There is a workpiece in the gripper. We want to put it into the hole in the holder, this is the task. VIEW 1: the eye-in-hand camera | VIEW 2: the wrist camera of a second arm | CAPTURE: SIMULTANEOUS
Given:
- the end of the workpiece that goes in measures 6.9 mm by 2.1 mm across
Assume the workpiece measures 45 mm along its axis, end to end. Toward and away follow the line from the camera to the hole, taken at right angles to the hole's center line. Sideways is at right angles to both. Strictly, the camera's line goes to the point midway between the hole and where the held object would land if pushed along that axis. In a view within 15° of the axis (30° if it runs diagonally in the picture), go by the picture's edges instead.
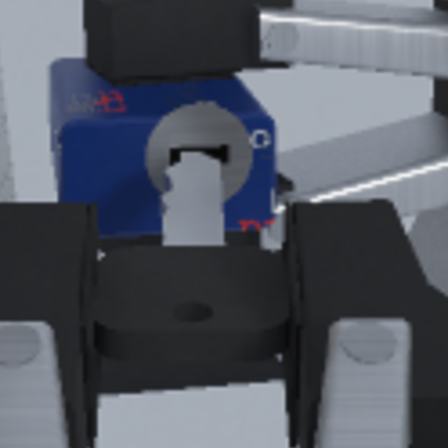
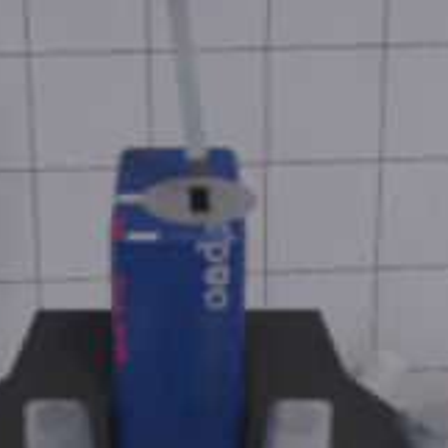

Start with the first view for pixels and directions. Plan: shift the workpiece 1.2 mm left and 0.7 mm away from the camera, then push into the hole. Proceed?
No. That move goes the wrong way. Tilt the workpiece's back end 9 degrees right and 4 degrees toward the camera, pivoting on its tip. Shift the workpiece 1.2 mm right and 0.7 mm away from the camera. Then push it straight in.

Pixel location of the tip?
[190, 160]

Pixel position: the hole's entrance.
[199, 156]

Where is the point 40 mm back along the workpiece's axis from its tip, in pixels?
[191, 318]

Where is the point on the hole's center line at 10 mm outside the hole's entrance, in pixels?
[210, 177]

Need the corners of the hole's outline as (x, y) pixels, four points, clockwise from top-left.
[169, 147], [229, 144], [229, 164], [169, 167]

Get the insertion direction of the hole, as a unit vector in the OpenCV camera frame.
[-0.12, -0.17, 0.98]

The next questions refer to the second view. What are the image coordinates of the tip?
[199, 175]

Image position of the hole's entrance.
[199, 199]

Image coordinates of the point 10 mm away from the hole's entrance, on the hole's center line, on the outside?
[200, 115]

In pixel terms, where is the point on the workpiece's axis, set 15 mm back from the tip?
[183, 43]

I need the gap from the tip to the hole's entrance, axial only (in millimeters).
2.3 mm

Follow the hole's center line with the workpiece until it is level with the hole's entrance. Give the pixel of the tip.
[199, 194]

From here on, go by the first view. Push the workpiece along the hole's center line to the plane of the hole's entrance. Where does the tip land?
[188, 156]
